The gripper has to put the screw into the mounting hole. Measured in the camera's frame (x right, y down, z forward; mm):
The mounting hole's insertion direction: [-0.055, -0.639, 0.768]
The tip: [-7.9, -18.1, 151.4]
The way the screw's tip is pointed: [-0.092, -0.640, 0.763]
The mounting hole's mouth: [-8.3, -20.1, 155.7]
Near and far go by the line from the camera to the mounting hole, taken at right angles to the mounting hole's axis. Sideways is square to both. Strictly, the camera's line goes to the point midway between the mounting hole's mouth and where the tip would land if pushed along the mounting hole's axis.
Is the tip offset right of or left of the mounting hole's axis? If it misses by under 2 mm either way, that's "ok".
ok
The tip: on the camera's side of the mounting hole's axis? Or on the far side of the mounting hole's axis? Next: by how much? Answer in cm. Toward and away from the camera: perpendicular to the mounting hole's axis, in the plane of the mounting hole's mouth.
0.12 cm to the camera's side
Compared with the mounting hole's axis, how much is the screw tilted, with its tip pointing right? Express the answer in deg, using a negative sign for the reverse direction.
-2
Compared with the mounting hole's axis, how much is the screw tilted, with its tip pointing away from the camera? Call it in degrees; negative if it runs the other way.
0
